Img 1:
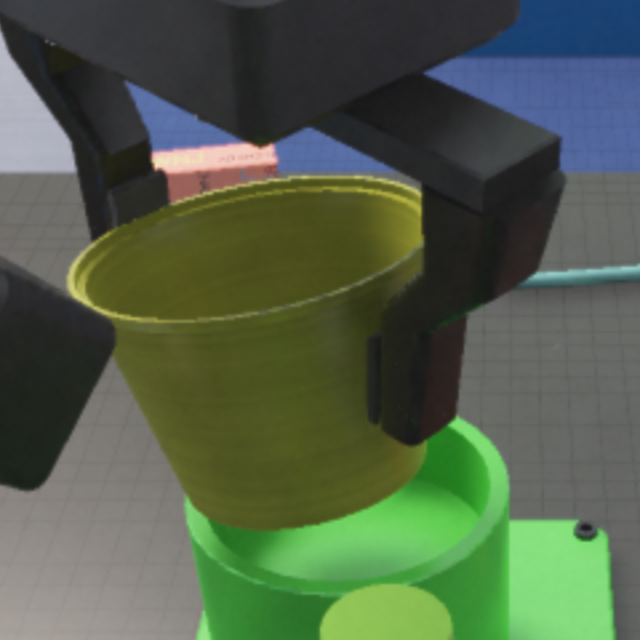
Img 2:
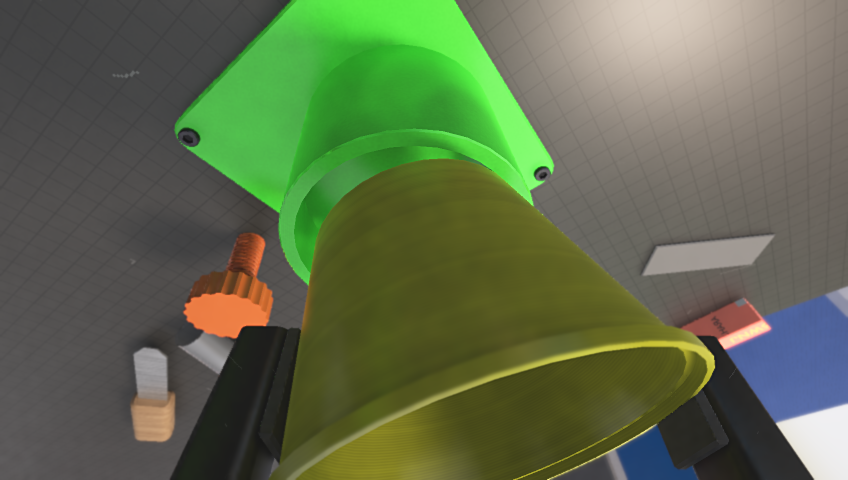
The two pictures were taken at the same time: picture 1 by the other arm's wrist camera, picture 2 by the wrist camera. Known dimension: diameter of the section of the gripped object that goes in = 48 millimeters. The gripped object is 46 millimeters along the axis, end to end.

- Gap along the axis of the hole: 9.7 mm
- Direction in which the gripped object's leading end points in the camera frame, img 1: [0.12, 0.81, 0.57]
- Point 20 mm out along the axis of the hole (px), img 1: [340, 405]
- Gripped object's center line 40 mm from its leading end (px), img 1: [261, 274]
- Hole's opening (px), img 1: [347, 486]
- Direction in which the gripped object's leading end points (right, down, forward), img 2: [-0.26, -0.70, 0.67]
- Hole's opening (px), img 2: [409, 243]
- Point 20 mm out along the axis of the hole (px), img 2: [415, 305]

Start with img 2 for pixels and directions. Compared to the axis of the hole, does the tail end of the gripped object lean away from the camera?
Yes

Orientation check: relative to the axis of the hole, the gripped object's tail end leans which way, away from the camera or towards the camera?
Away
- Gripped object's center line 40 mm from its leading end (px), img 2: [483, 421]
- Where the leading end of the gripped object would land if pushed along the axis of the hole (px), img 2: [418, 219]
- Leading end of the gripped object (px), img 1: [306, 463]

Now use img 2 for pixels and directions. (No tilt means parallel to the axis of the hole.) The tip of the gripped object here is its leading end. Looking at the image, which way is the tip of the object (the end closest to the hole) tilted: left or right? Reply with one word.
left
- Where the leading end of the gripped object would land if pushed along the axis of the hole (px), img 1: [311, 502]

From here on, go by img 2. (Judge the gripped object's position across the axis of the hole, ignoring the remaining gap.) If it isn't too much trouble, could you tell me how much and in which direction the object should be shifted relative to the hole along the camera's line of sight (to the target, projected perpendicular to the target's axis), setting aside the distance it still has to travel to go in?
8.3 mm away from the camera

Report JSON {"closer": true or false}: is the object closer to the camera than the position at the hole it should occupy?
{"closer": true}
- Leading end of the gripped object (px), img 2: [421, 247]
